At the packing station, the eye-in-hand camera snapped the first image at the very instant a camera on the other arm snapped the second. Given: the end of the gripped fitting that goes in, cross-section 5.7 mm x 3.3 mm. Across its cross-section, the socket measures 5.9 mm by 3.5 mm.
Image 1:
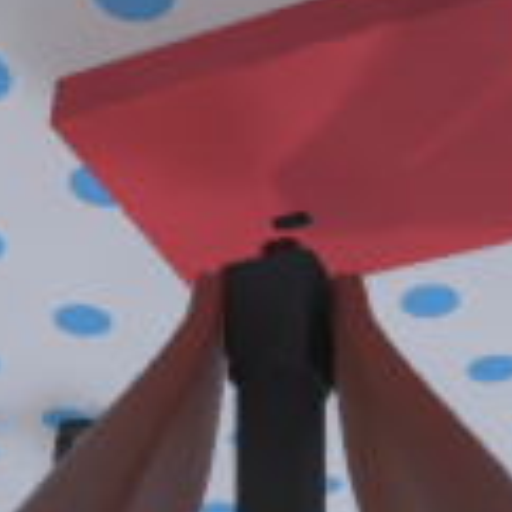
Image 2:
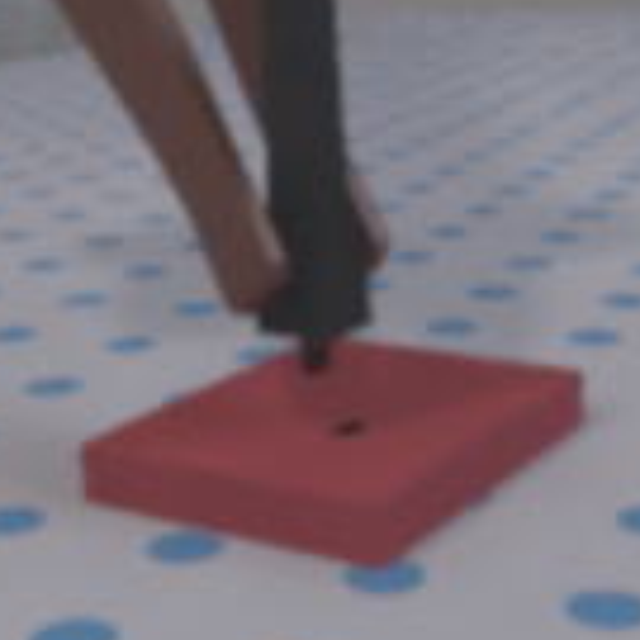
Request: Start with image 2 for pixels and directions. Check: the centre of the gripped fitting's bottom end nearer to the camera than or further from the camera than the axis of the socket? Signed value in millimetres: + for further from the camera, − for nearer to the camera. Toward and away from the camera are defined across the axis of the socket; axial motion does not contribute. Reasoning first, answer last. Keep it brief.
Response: Image 2: leading end at (316, 369), socket at (348, 429)
Image 1: leading end at (280, 245), socket at (291, 221)
Let g be the gap along the axis, d the offset away from image 2's camera, and s the offset to the right in image 2
s ≈ -4.1 mm
In image 2 it looks 8.4 mm out along the axis: 0.95 g + 0.32 d = 8.4
In image 1 it looks 3.3 mm out along the axis: 0.79 g - 0.5 d + 0.35 s = 3.3
Solving: g = 7.9 mm, d = 2.9 mm
Final answer: +2.9

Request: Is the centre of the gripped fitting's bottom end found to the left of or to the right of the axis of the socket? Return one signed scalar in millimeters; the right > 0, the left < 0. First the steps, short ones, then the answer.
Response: Leading end at (316, 369), socket at (348, 429)
Gap along the axis ≈ 7.9 mm
Pushed straight in, it lands at (319, 423)
Its miss has a component of 28.5 px to the left
Scale that way ≈ 7.01 px/mm
Offset = 28.5 / 7.01 = 4.1 mm
Final answer: -4.1
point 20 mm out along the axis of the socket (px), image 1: (292, 338)
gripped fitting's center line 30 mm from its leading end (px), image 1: (280, 441)
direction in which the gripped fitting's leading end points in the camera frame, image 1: [0.00, -0.81, 0.59]
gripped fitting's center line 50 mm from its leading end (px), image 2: (299, 22)
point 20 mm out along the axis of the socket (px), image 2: (341, 290)
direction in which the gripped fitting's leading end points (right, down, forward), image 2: [0.05, 1.00, 0.05]
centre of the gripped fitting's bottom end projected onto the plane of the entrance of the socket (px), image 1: (280, 200)
